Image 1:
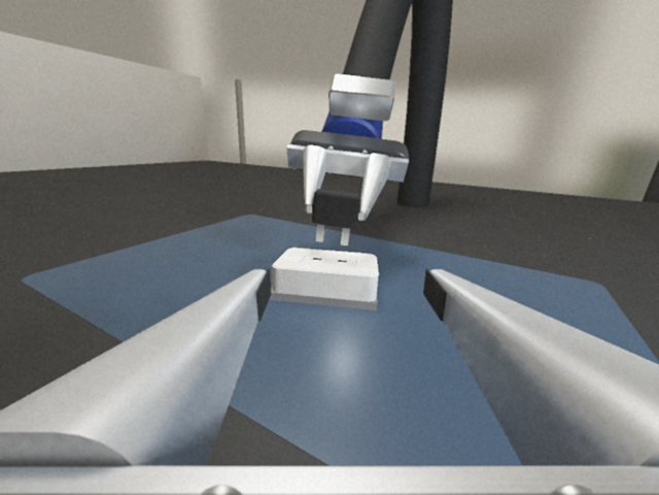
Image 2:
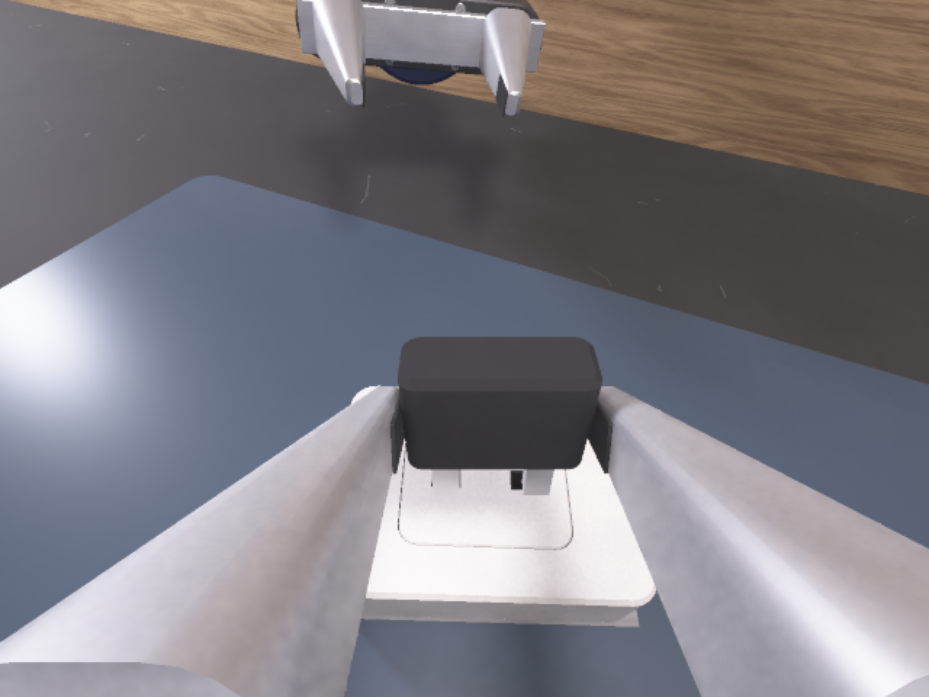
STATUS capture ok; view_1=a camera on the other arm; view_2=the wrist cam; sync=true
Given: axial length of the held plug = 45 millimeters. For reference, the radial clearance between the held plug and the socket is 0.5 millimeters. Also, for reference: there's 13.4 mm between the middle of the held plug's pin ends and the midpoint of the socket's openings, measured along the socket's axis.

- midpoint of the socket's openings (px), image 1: (329, 260)
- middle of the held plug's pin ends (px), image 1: (331, 242)
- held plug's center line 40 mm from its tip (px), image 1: (337, 198)
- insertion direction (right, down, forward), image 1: [-0.05, 0.97, 0.25]
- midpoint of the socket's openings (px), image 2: (485, 478)
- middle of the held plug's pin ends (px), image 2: (490, 489)
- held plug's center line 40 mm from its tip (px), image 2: (498, 375)
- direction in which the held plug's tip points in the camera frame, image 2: [0.00, 0.74, 0.67]
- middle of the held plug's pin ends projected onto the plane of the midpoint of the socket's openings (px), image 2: (485, 509)
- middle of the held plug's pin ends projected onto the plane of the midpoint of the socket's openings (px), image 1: (331, 257)
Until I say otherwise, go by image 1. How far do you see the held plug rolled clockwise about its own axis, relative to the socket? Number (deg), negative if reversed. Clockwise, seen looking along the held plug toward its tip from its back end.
-0.4
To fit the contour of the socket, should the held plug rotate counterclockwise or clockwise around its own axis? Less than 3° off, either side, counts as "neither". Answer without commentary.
neither
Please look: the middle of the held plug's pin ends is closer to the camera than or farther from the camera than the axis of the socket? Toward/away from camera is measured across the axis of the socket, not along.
farther
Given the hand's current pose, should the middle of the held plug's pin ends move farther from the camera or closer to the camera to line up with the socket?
closer
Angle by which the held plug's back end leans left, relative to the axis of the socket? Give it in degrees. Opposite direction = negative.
-3.2
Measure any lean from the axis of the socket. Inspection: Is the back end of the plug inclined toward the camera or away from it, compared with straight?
The back end is inclined 9.7° toward the camera.
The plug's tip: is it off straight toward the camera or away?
Away, by 9.7°.
